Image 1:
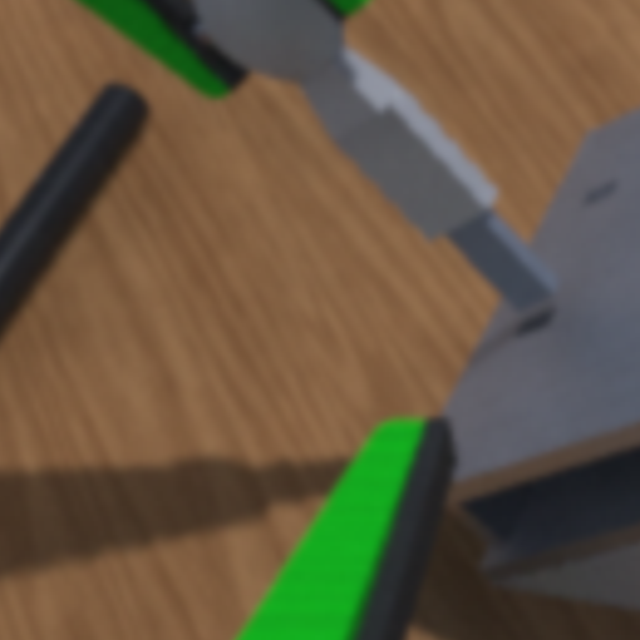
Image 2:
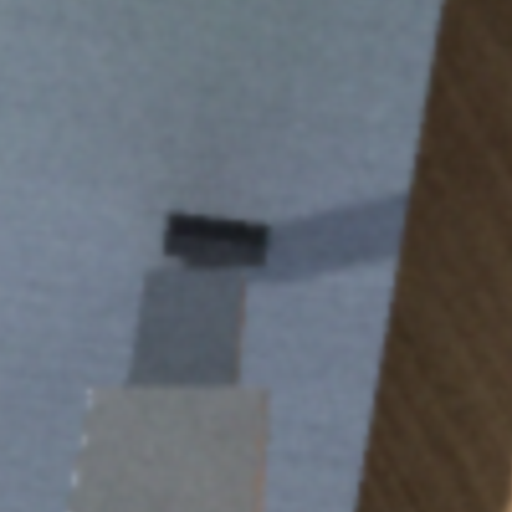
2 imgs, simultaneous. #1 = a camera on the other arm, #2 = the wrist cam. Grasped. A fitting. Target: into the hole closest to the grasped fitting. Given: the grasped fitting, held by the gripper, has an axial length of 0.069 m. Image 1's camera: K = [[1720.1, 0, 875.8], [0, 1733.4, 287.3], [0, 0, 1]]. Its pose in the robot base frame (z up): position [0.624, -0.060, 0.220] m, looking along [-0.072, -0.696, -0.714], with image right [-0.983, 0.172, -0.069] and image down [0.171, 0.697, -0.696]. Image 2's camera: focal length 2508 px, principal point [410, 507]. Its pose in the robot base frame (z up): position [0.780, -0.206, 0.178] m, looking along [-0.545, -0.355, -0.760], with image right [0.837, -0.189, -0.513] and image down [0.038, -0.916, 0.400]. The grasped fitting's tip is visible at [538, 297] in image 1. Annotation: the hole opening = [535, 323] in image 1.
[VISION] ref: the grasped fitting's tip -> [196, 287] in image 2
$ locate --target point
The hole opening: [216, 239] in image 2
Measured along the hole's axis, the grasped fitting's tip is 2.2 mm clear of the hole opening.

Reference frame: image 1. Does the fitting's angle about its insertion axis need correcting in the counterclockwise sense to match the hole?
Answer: No.

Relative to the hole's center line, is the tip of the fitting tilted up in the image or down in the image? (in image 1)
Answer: Down

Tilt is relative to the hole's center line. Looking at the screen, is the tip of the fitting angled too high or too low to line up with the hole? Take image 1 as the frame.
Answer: Too low

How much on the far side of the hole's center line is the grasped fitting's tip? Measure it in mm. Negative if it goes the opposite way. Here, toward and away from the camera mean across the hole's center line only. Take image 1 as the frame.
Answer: +1

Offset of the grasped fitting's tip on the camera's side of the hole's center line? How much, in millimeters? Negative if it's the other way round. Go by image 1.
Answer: -1

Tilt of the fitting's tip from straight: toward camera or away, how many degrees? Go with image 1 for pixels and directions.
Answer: Toward, 2°

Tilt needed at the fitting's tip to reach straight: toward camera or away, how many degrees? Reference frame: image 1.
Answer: Away, 2°

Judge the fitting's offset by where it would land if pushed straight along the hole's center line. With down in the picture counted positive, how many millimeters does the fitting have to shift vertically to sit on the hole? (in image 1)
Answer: 3 mm
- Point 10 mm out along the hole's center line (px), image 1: [492, 281]
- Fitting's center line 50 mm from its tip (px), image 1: [315, 58]
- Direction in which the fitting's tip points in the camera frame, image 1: [0.56, 0.69, 0.46]
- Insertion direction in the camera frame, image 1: [0.58, 0.65, 0.49]
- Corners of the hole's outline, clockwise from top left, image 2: [167, 211], [270, 224], [264, 268], [162, 254]
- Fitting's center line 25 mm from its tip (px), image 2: [171, 469]
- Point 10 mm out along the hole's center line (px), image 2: [210, 300]
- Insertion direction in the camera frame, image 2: [-0.02, -0.55, 0.84]
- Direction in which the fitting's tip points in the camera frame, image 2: [0.00, -0.59, 0.81]
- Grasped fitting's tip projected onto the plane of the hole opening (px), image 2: [197, 274]
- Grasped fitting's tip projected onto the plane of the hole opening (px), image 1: [548, 306]

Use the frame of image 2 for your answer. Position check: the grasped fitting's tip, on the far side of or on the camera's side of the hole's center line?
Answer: Far side
